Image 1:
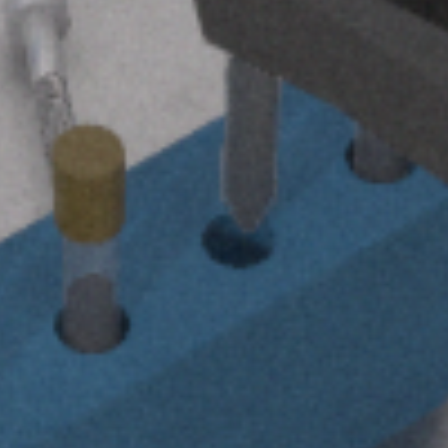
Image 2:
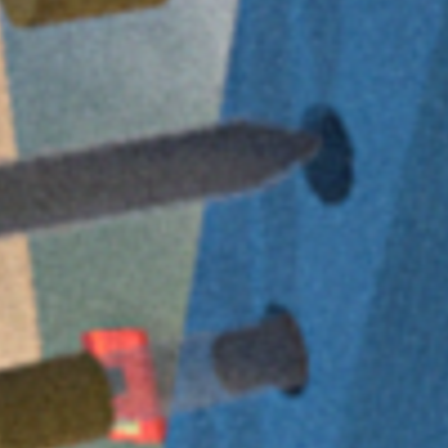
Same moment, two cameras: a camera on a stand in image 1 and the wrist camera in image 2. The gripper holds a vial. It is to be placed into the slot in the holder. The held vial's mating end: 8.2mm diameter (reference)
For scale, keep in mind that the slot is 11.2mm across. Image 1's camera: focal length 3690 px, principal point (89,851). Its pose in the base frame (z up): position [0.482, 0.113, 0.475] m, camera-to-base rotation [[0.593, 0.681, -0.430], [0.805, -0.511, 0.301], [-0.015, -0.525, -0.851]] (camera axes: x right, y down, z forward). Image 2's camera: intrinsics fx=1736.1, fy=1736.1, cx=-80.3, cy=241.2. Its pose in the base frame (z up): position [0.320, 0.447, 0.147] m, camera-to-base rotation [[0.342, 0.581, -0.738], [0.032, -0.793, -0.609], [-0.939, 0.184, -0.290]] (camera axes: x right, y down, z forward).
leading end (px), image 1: (247,228)
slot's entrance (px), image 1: (239,239)
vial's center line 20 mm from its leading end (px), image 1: (251,136)
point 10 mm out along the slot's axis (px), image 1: (240,194)
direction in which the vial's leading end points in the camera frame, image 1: [0.01, 0.53, 0.85]
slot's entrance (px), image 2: (325,154)
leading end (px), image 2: (317,141)
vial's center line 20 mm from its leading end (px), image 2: (145,173)
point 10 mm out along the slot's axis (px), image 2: (241,170)
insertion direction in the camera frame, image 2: [0.94, -0.18, 0.29]
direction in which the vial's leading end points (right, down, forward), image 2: [0.94, -0.18, 0.29]
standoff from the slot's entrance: 0.001 m
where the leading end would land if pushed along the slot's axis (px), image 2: (327,140)
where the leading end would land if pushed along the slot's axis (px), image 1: (247,233)

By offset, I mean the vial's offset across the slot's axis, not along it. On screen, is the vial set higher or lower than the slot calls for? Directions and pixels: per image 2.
higher

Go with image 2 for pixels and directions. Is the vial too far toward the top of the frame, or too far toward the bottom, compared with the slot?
Too far toward the top

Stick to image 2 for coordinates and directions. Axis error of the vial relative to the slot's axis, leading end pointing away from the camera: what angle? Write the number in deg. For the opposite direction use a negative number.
0
